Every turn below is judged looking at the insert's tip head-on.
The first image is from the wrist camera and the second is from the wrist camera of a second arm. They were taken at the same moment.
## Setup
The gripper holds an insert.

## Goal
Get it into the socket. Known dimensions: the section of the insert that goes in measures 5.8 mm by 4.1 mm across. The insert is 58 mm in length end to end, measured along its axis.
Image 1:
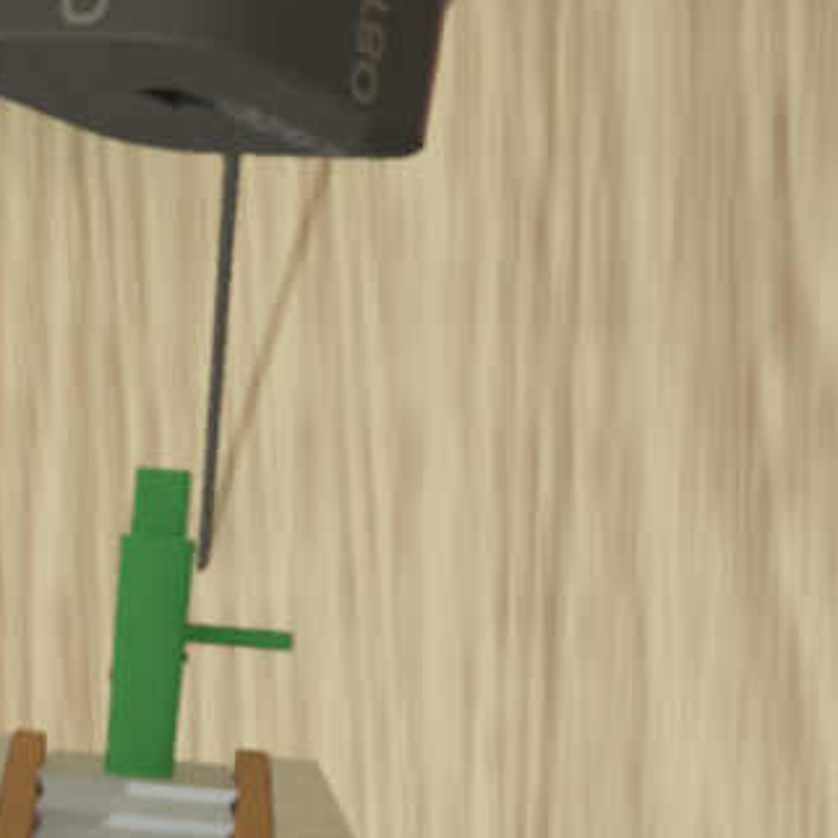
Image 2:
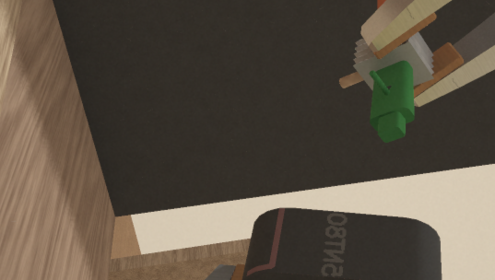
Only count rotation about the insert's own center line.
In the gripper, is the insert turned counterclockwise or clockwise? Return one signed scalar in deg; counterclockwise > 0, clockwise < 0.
0
